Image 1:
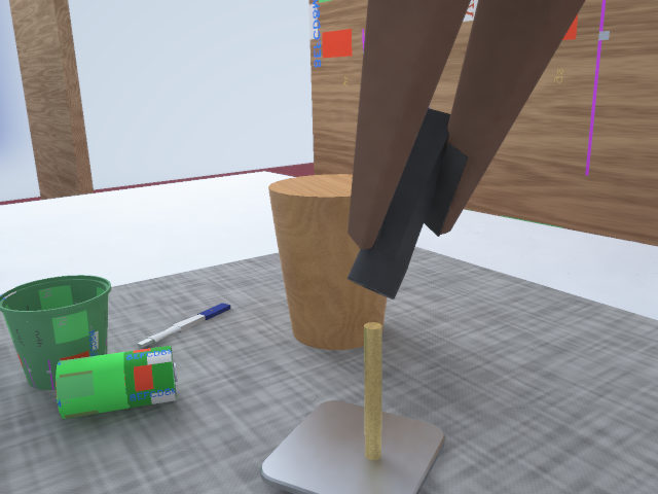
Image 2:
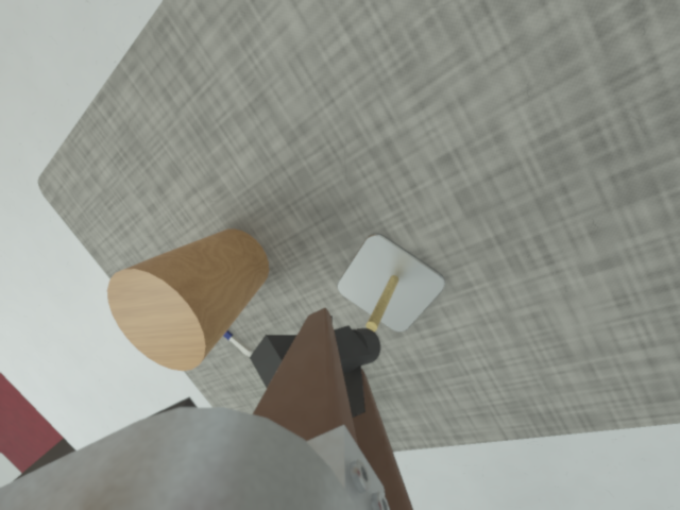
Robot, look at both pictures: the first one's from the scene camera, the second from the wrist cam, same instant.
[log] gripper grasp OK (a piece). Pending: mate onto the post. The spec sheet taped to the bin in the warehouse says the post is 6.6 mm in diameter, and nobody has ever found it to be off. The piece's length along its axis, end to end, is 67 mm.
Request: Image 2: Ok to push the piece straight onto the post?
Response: Not yet. Tilt the piece's back end 26° right and 21° away from the camera, pivoting on its leading end. Move the piece 0.16 cm left and 0.05 cm towards the camera. Then push it straight on.

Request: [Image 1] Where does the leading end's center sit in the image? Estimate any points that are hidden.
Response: (370, 289)

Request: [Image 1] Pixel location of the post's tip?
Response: (372, 325)

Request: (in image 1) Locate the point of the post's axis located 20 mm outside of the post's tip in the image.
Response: (372, 274)

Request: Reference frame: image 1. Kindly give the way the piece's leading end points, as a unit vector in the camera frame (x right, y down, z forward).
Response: [-0.42, 0.91, -0.09]

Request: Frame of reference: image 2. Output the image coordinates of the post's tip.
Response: (371, 326)

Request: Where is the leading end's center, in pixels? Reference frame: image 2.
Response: (365, 345)

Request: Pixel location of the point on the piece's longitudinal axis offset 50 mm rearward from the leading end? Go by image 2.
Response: (299, 358)

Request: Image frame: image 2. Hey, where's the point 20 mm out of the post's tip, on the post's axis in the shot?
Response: (360, 349)

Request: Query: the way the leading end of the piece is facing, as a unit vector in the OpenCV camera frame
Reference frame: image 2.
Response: [0.60, 0.09, 0.79]

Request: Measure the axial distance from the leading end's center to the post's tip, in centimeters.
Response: 1.48 cm

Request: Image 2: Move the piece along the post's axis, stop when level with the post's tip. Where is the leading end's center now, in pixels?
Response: (373, 328)

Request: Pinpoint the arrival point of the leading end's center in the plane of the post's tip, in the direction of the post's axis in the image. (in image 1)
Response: (370, 327)

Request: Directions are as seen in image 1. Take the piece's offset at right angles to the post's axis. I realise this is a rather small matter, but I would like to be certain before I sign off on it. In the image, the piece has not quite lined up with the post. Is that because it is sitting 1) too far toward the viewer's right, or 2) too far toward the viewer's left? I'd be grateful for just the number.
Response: 2
